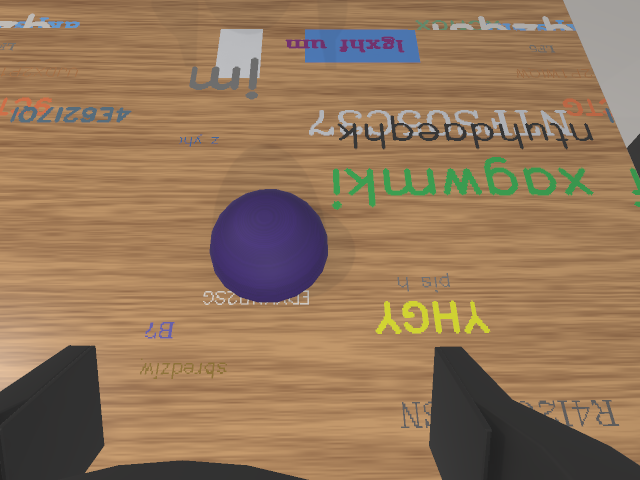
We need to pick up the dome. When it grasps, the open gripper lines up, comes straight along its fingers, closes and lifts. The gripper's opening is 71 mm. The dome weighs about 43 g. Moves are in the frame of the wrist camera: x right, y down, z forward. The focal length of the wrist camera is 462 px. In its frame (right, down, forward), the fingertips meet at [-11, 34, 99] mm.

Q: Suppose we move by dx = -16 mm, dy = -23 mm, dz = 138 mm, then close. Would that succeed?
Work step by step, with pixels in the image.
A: Open fingertips: [197, 259] and [335, 260]
Their height above the table: 15 mm
Way in: clear.
The fingers overlap it by 12 mm from their tips.
They meet a corner or a slope.
That's too steep for friction to hold.
Answer: No

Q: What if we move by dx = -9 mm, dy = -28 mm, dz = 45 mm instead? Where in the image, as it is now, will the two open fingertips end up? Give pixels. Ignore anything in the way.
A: [141, 256] and [368, 258]

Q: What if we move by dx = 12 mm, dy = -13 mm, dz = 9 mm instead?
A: [170, 328] and [474, 330]

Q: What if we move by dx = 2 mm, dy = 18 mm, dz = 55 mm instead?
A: [183, 394] and [396, 395]

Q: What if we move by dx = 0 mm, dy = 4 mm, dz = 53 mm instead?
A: [176, 354] and [393, 355]
